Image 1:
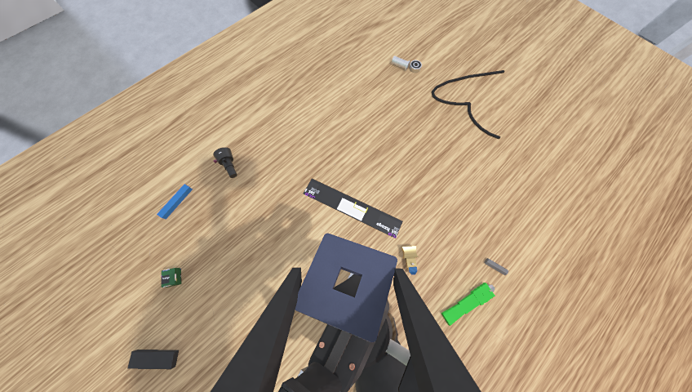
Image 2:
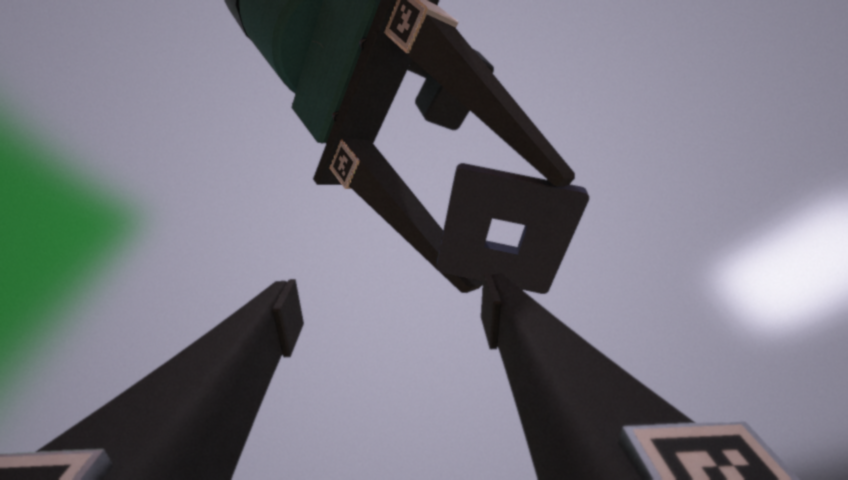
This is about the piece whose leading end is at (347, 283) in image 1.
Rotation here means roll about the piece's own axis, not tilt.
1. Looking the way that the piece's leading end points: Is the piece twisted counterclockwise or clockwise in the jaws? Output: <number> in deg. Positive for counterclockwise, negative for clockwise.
-19.8
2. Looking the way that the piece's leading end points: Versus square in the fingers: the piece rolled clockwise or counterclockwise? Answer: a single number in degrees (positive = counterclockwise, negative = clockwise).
-19.8
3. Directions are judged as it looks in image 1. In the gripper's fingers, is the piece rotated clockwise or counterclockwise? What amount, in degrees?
clockwise, 19.8°
